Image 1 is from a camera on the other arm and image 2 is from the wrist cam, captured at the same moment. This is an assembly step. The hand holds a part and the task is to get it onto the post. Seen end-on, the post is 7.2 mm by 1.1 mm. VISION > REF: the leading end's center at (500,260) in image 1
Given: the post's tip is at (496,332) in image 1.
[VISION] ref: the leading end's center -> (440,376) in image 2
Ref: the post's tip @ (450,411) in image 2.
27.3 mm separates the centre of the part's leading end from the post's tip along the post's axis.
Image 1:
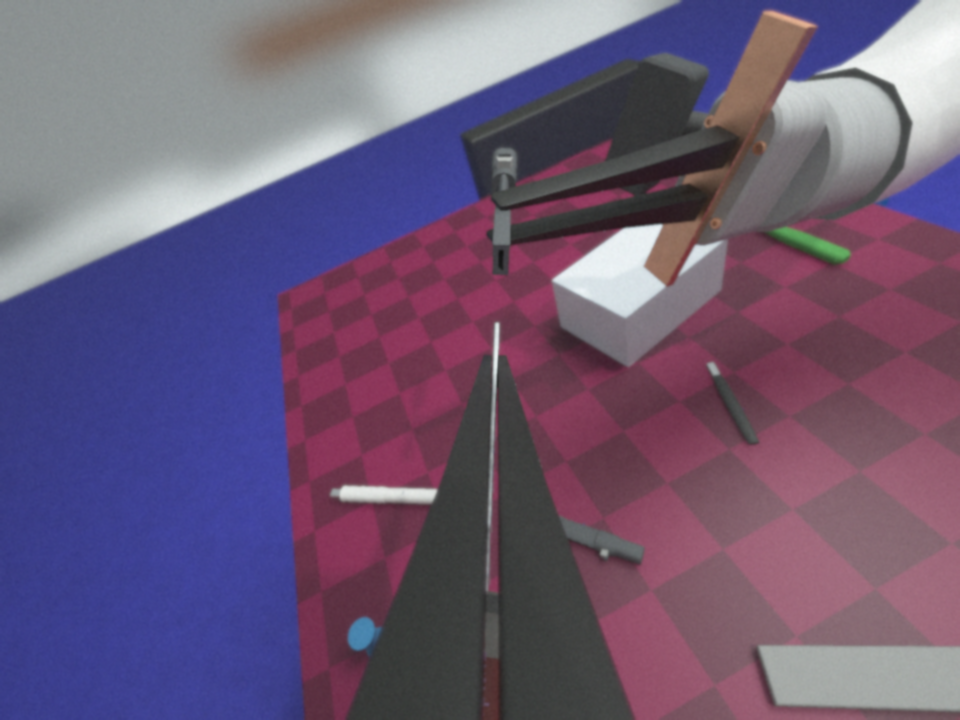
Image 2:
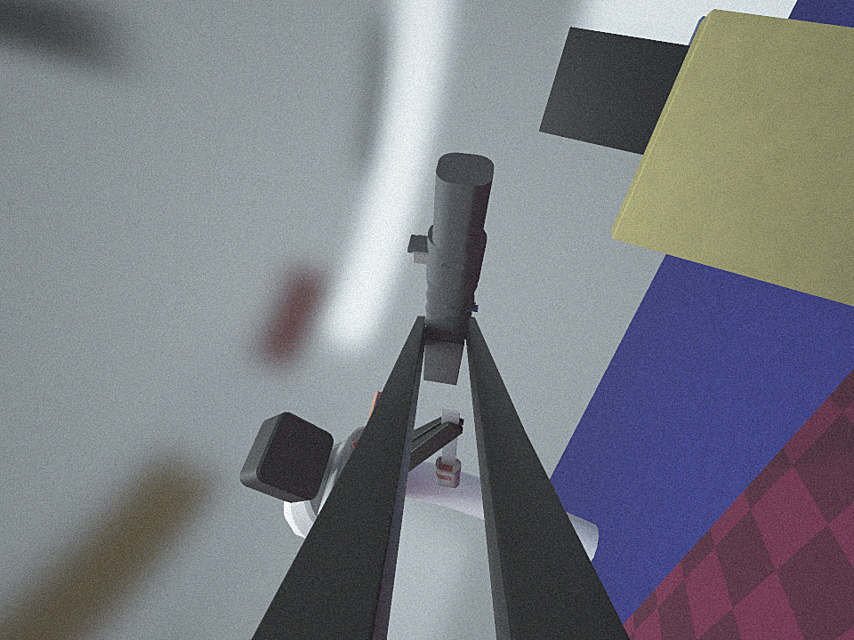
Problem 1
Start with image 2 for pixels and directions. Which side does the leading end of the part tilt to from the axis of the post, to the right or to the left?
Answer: left
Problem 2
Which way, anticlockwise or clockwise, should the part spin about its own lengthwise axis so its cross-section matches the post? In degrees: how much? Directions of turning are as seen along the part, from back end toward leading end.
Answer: clockwise, 1.0 degrees
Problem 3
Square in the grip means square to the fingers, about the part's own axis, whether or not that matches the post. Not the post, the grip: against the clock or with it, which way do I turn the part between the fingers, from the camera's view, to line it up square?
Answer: against
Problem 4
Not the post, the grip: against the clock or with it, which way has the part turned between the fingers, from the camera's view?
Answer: with
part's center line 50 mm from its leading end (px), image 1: (503,188)
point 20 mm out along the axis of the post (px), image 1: (499,285)
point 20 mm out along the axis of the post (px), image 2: (451,387)
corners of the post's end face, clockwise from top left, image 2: (441,408), (460,411), (459,413), (441,411)
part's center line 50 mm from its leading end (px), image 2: (452,273)
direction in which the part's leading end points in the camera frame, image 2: [-0.03, 0.60, 0.80]
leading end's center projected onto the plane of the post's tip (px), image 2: (440,410)
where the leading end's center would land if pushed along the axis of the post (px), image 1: (498,322)
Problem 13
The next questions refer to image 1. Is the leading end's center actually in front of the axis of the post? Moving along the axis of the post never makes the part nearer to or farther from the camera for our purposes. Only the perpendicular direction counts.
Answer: yes
